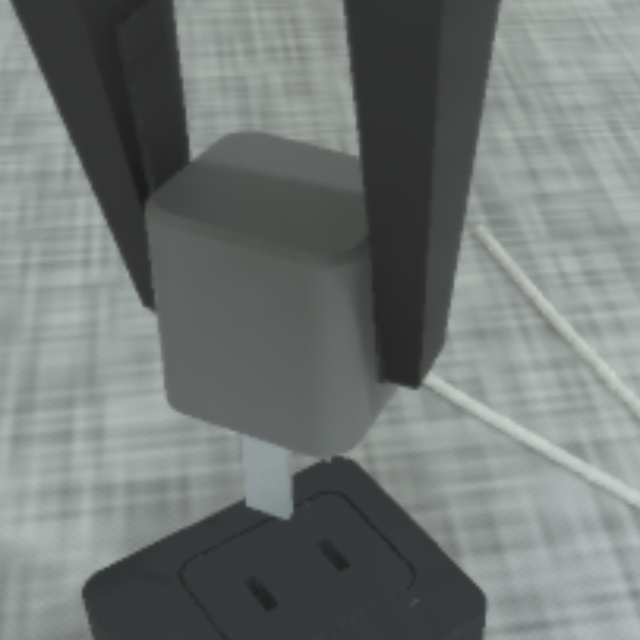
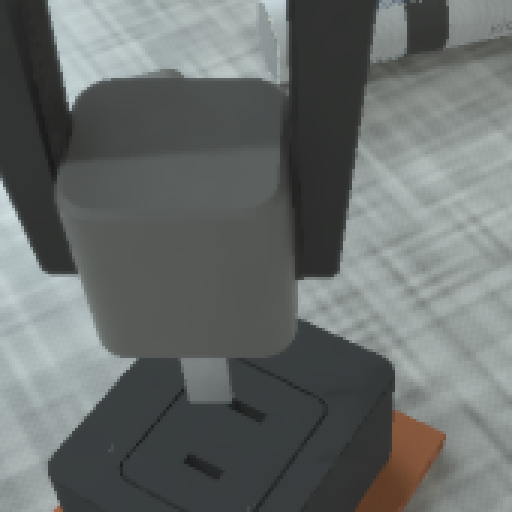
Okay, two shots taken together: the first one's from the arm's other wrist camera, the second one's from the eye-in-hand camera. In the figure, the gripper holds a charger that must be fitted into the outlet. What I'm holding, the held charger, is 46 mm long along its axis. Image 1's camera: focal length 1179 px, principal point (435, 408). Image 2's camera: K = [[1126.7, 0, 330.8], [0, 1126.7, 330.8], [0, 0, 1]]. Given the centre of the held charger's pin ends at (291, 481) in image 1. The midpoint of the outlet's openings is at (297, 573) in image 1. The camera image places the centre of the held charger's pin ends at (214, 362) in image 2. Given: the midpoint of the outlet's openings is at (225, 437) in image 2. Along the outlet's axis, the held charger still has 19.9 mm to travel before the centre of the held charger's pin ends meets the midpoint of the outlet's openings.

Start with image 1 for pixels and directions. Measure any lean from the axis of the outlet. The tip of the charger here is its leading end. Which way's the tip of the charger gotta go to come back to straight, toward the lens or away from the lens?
Away
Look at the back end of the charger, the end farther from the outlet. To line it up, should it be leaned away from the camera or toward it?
Toward it
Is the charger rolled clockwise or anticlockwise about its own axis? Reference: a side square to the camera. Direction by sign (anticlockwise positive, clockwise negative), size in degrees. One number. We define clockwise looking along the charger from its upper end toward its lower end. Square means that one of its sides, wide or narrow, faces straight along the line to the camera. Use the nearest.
-28
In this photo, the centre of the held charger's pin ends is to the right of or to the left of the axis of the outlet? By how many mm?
0 mm
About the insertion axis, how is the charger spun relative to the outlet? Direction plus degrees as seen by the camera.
CCW 30°
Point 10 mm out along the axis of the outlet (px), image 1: (294, 529)
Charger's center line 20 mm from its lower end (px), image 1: (288, 367)
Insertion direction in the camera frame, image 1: [-0.04, 0.73, 0.68]
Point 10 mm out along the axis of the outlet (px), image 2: (219, 402)
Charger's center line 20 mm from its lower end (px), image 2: (199, 279)
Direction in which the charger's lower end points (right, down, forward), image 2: [0.02, 0.59, 0.81]
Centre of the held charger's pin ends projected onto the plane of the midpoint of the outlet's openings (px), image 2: (225, 437)
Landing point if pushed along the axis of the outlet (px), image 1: (296, 573)
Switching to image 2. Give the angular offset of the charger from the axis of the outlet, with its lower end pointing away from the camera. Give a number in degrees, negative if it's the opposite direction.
+3
